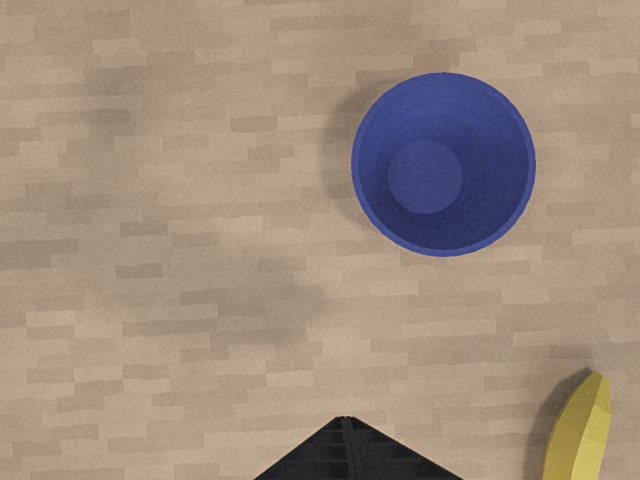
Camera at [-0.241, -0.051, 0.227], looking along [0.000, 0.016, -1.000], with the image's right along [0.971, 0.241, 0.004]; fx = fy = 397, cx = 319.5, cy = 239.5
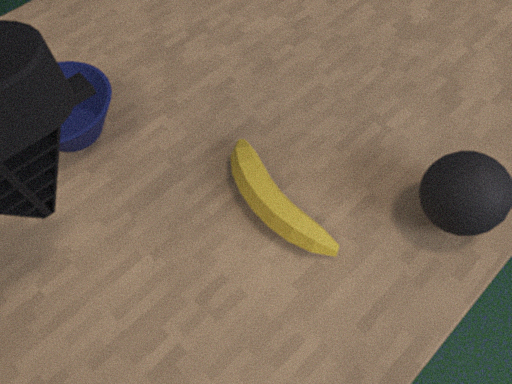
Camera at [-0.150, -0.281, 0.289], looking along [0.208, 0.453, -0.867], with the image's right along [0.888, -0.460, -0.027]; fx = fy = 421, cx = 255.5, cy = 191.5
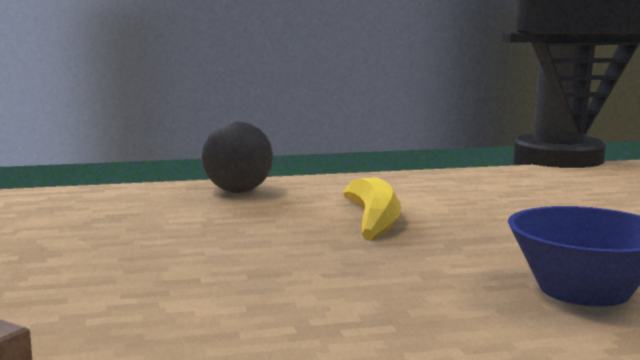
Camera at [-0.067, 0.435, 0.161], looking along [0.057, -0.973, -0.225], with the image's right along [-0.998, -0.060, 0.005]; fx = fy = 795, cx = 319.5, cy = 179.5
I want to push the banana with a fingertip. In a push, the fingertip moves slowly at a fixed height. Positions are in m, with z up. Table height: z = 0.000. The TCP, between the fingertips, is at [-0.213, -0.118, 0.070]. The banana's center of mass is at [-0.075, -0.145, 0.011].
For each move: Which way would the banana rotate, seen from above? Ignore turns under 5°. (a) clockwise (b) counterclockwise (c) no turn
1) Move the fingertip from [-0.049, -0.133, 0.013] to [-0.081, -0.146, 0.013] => b
